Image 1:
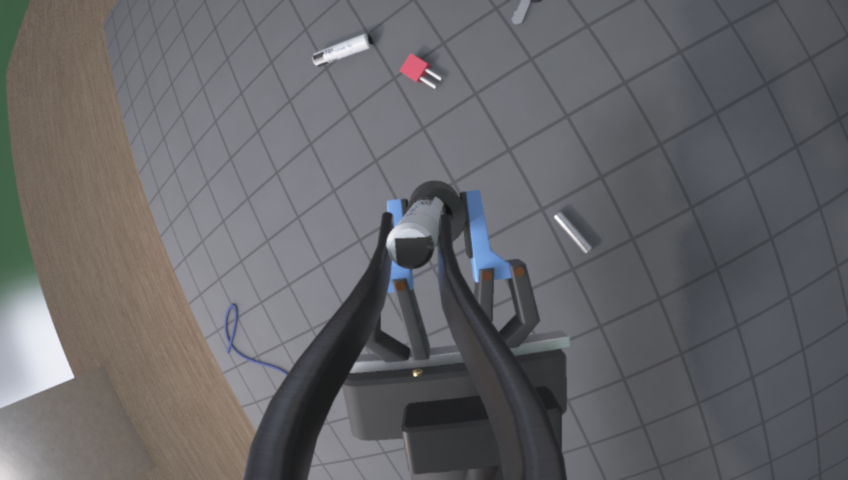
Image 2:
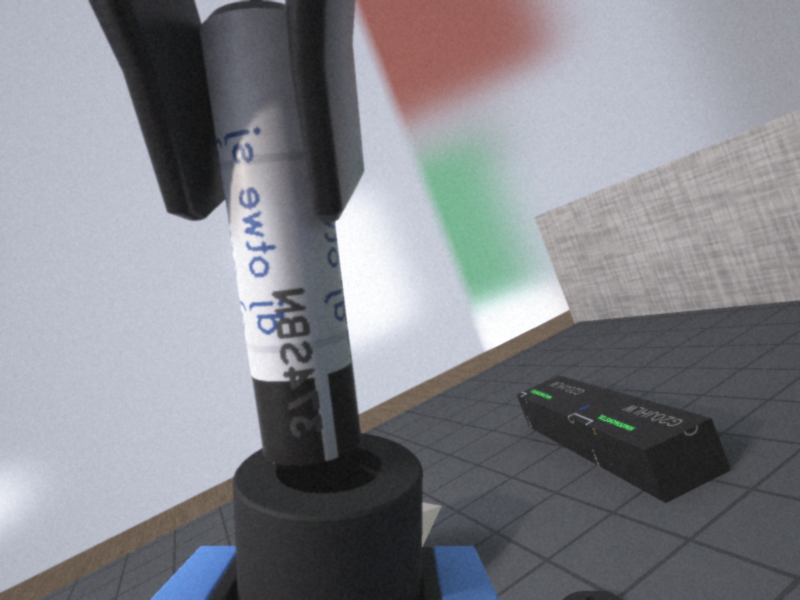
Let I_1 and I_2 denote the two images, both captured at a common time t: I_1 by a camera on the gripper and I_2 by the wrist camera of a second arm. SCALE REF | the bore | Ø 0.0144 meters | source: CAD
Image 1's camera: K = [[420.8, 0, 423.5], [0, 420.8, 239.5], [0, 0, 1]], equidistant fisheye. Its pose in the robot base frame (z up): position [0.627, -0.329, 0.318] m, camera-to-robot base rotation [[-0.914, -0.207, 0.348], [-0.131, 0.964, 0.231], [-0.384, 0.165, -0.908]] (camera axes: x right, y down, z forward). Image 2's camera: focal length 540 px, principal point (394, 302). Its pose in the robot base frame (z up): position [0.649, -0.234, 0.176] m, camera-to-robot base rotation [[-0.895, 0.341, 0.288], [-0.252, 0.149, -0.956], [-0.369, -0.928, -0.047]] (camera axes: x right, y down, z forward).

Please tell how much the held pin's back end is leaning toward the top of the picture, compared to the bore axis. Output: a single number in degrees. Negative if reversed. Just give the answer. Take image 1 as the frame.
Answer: -1
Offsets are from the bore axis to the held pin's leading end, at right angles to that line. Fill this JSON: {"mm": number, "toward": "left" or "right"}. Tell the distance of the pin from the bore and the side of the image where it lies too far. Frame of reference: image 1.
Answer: {"mm": 2.9, "toward": "left"}
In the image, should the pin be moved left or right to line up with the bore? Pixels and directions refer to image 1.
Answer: Right
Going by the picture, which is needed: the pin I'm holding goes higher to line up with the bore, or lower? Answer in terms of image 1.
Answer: lower
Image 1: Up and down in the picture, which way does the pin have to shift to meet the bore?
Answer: Down
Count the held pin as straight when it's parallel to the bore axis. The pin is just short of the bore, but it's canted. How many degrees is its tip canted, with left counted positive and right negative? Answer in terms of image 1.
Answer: -6°
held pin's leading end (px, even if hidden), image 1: (429, 211)
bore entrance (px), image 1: (436, 217)
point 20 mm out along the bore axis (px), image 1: (437, 227)
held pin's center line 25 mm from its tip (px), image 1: (422, 223)
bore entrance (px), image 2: (329, 466)
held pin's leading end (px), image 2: (314, 452)
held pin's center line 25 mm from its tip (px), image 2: (290, 277)
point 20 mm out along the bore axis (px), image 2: (326, 322)
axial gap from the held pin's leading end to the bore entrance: 0.7 mm
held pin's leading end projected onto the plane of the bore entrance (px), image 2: (314, 457)
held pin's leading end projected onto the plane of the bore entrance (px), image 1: (429, 211)
